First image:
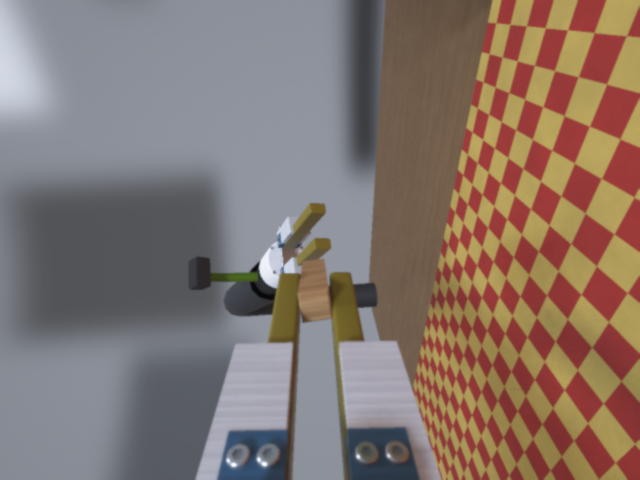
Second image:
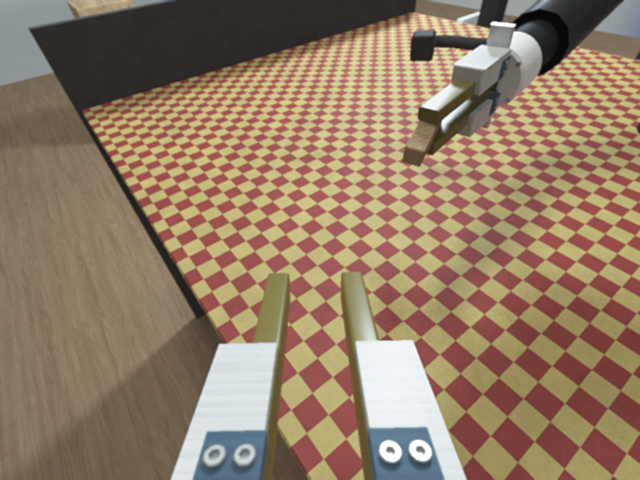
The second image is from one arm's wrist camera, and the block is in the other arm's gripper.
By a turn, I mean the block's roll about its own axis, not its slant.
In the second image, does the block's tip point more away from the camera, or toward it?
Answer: toward
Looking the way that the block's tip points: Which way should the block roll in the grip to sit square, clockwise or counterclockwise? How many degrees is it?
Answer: 7.9 degrees clockwise
